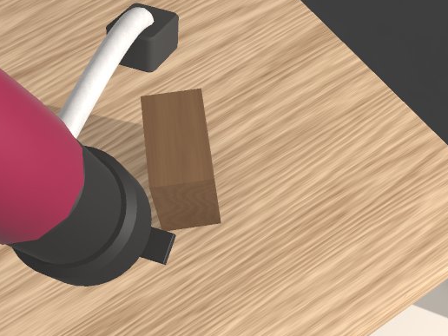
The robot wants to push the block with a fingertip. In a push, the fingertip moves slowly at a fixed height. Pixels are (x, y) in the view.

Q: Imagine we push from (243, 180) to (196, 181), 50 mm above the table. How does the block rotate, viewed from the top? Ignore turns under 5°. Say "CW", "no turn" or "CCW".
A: CW
